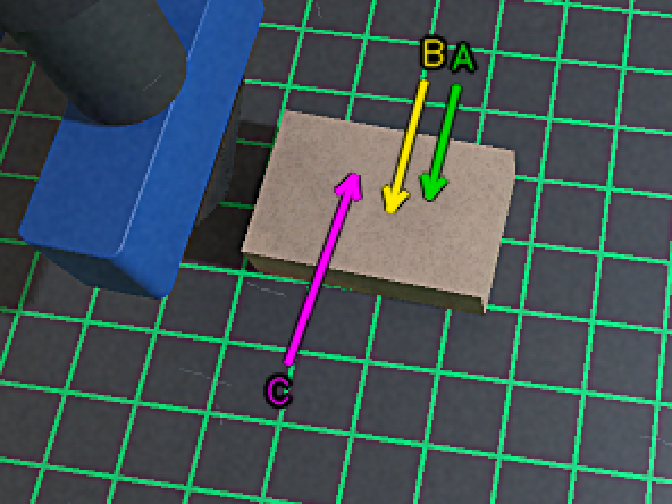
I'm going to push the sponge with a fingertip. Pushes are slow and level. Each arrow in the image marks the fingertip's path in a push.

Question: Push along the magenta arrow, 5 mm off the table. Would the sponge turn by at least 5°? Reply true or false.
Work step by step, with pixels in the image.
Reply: The push goes from (288, 362) to (353, 177).
In the image, it goes mostly up.
The center of mass is at (384, 212). Projected to the push's height, it's at (387, 219).
The push's line passes left of the center of mass.
Pushing up, left of the center of mass, turns it clockwise.
Answer: true
